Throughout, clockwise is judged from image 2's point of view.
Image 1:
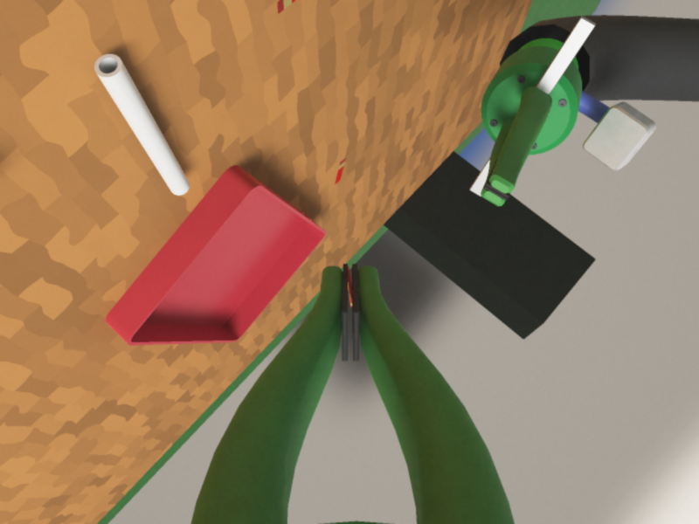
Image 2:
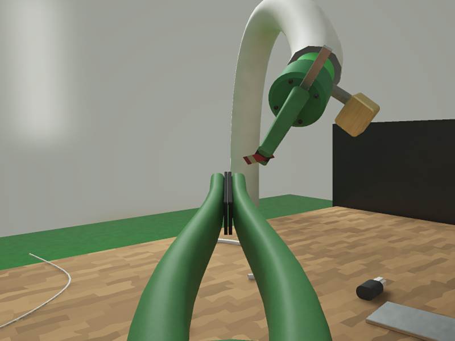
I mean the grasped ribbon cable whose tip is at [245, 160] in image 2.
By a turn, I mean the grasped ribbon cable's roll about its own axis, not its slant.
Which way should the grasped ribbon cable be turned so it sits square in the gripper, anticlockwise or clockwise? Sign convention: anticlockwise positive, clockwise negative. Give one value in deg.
+8
